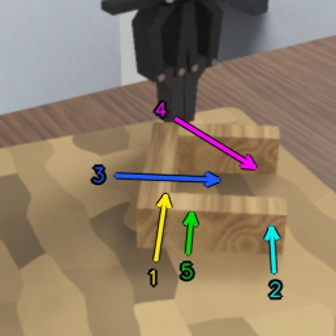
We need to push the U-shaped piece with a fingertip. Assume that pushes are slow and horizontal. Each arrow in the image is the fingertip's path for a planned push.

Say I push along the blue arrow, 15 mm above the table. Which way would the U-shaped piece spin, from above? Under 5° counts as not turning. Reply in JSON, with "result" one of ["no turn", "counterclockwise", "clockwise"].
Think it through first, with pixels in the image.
The push goes from (116, 175) to (217, 179).
In the image, it goes mostly right.
The center of mass is at (196, 182).
The push's line passes through the center of mass.
Pushing right, through the center of mass, slides it with almost no turn.
Answer: {"result": "no turn"}
